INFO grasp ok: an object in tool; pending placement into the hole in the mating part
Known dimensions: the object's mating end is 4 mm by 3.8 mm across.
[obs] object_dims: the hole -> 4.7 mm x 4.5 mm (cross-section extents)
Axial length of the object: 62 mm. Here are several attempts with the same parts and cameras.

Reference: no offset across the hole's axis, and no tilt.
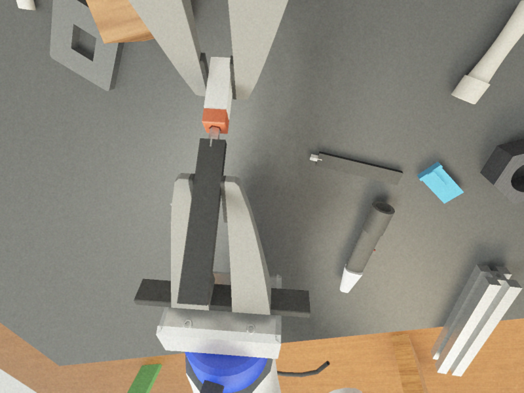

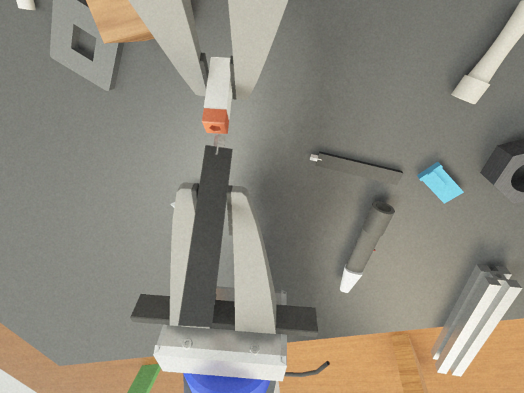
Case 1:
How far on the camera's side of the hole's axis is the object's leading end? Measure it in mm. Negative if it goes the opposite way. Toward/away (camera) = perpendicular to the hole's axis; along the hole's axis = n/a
4
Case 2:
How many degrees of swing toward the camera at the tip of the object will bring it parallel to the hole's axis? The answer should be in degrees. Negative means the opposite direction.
2
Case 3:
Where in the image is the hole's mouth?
[215, 128]
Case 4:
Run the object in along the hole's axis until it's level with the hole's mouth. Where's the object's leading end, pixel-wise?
[222, 123]
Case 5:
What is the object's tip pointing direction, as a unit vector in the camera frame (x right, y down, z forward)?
[0.07, -0.95, 0.29]

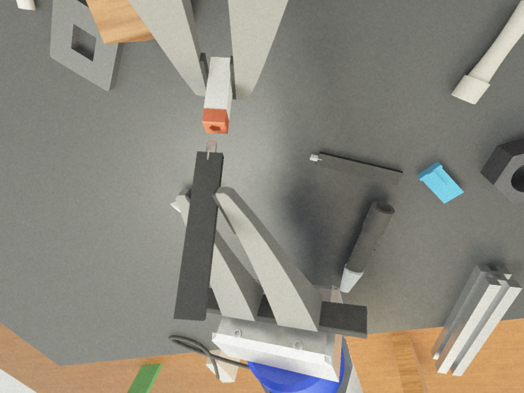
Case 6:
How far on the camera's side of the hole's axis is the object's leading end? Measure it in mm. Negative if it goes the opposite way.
-1
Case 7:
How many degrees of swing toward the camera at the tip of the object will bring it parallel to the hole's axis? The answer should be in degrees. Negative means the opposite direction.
0
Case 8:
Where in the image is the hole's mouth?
[215, 128]
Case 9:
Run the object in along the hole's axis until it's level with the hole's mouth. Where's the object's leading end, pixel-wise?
[213, 130]
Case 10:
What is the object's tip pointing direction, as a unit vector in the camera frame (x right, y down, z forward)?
[0.07, -0.96, 0.25]

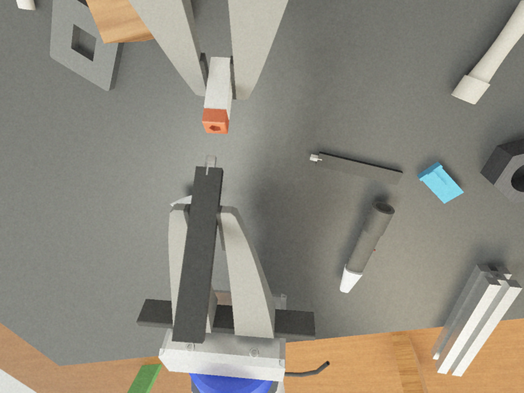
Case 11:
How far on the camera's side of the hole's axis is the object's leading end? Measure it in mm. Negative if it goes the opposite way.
0
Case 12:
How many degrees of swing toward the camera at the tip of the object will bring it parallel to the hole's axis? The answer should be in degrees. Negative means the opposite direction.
0
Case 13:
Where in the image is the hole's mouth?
[215, 128]
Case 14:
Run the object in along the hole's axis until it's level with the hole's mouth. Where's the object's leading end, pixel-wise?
[215, 128]
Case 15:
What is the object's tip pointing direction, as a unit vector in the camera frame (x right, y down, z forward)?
[0.07, -0.97, 0.25]

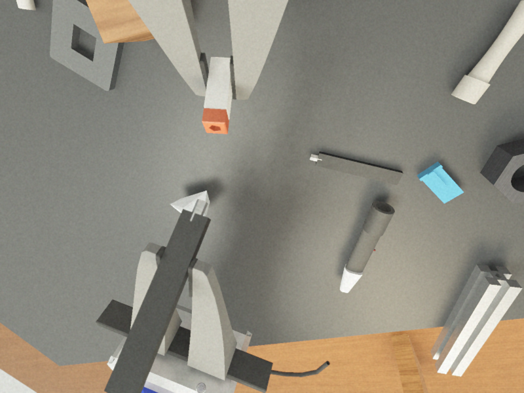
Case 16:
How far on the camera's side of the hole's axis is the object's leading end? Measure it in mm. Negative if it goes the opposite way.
1
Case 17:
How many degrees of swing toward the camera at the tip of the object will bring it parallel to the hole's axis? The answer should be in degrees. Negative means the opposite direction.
-4
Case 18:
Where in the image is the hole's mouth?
[215, 128]
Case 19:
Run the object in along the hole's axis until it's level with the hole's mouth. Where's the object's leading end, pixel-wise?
[212, 126]
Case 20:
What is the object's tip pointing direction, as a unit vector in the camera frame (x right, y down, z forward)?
[0.33, -0.91, 0.23]

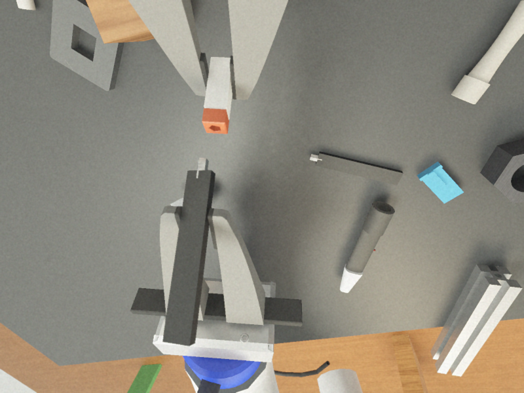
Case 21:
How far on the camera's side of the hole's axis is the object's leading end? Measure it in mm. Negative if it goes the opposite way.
-2
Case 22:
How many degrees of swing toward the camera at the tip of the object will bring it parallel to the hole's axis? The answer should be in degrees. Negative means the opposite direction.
0
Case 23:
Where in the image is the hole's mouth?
[215, 128]
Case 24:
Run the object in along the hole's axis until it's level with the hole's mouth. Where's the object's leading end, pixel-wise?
[207, 130]
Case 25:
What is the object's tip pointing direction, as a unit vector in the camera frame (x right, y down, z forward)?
[0.07, -0.96, 0.25]

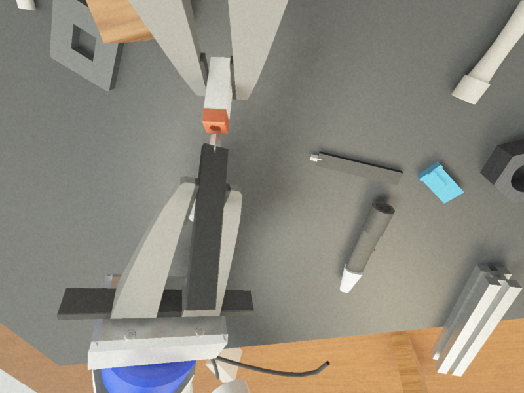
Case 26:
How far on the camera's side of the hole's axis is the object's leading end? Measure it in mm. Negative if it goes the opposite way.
-2
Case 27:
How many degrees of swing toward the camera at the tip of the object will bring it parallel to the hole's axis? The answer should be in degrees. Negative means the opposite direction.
2
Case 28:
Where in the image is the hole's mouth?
[215, 128]
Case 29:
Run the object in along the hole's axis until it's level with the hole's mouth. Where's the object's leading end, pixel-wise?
[216, 131]
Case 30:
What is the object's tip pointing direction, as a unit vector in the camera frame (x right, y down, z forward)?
[0.04, -0.96, 0.28]
